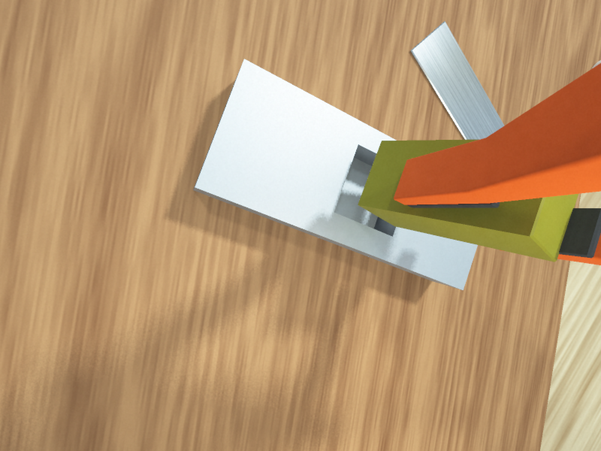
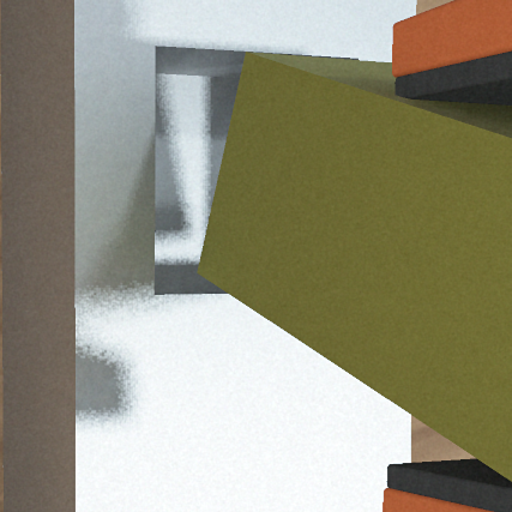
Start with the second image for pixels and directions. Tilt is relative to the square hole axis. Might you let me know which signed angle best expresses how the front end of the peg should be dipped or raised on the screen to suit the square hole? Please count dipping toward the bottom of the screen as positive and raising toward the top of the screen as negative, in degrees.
+20°

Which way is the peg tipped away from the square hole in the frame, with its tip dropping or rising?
rising

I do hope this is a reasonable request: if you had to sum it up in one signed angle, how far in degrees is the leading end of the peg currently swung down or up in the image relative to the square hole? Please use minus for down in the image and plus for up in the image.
+20°

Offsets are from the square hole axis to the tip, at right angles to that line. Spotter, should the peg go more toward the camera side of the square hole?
Yes

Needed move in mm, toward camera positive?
2 mm

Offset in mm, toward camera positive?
-2 mm

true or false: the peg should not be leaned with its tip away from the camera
true

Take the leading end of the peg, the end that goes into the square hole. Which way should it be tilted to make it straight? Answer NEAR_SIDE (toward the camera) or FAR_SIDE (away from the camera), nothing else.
NEAR_SIDE
